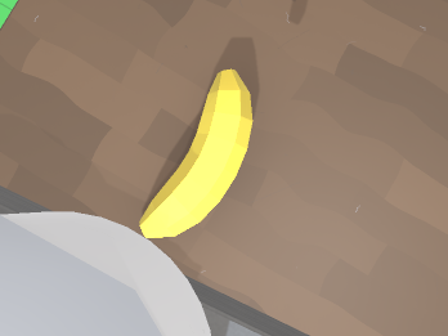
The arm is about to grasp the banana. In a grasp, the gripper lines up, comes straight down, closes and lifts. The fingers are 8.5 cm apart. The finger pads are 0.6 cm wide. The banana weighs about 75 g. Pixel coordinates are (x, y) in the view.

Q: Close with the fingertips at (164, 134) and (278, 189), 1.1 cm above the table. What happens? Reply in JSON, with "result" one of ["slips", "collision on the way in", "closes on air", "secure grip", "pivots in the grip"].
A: {"result": "secure grip"}
